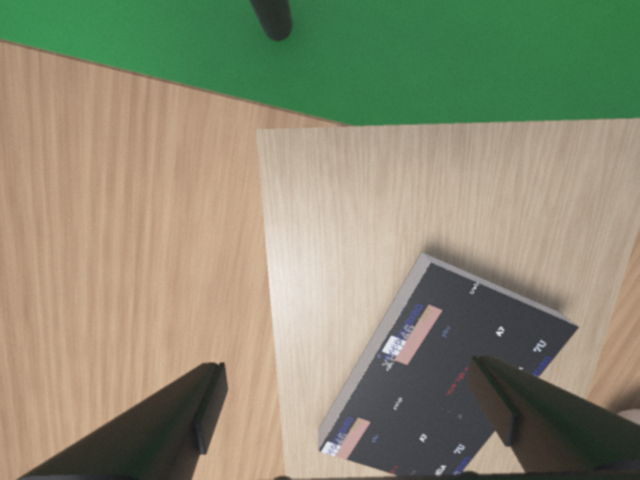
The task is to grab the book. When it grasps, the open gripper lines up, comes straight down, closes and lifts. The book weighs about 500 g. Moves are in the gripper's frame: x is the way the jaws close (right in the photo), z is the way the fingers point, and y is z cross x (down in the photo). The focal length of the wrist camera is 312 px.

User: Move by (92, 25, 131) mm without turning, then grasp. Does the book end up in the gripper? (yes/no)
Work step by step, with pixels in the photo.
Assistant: Open fingertips: (396, 275) and (502, 273)
Their height above the table: 14 mm
Way in: clear.
The fingers overlap it by 8 mm from their tips.
They meet a corner or a slope.
That's too steep for friction to hold.
Answer: no

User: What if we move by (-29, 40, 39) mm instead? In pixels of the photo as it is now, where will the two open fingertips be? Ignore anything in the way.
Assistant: (198, 384) and (364, 380)

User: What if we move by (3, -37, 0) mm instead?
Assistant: (222, 275) and (492, 270)

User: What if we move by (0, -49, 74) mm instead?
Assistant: (255, 195) and (414, 192)

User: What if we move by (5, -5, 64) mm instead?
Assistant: (268, 280) and (422, 277)
